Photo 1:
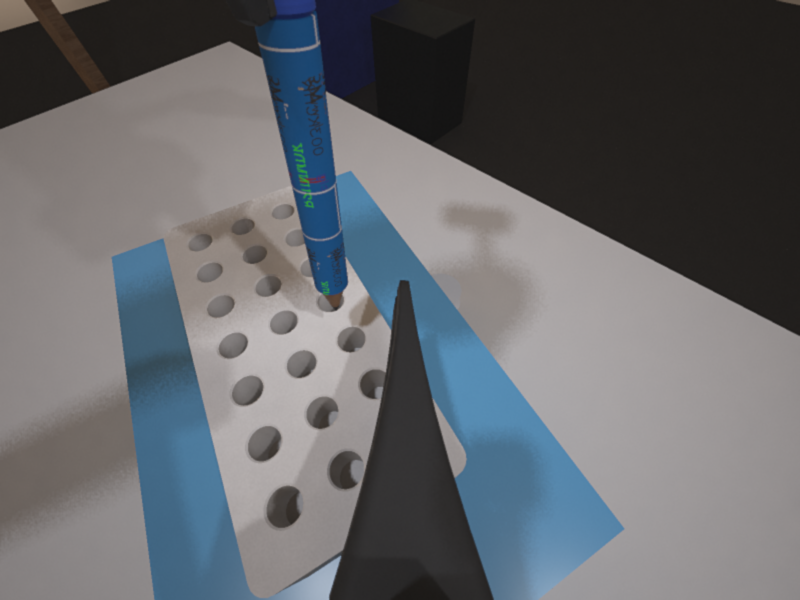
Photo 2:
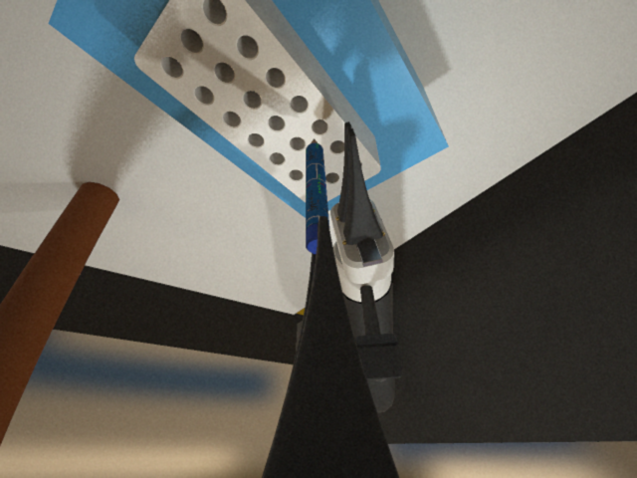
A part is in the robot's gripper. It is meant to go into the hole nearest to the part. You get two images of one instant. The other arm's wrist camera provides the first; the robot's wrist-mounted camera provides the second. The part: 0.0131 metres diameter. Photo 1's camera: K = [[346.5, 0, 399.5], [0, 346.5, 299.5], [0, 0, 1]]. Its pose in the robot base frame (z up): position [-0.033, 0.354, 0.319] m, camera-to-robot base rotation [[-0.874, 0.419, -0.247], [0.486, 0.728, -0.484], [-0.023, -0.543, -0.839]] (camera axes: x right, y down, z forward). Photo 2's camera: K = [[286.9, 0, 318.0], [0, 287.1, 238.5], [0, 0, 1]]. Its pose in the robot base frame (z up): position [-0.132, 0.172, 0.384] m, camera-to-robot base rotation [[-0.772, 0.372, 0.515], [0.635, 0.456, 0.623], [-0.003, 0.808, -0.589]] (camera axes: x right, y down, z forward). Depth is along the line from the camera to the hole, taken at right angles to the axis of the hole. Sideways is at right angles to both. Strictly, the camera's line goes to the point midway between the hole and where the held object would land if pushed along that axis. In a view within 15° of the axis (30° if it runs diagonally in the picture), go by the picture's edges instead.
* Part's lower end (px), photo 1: [336, 309]
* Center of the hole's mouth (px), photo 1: [351, 338]
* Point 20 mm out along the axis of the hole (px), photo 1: [344, 317]
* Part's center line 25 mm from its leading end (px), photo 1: [329, 268]
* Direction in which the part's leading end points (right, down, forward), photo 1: [-0.03, 0.64, 0.77]
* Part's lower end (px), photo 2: [314, 139]
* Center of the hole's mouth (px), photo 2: [319, 127]
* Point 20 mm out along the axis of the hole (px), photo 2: [319, 142]
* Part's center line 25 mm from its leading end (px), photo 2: [314, 156]
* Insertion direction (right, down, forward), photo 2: [0.00, -0.81, 0.59]
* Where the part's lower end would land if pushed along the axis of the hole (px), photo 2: [314, 124]
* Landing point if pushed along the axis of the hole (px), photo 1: [343, 331]
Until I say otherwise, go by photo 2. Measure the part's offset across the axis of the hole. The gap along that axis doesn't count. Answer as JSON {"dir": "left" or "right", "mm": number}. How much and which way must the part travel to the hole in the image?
{"dir": "right", "mm": 4.5}
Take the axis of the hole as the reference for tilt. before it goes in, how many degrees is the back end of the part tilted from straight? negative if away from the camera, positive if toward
+7.4°
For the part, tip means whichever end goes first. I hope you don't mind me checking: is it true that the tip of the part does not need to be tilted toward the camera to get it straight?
No
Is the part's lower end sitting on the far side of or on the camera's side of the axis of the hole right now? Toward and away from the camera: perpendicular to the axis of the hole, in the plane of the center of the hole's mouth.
Camera's side
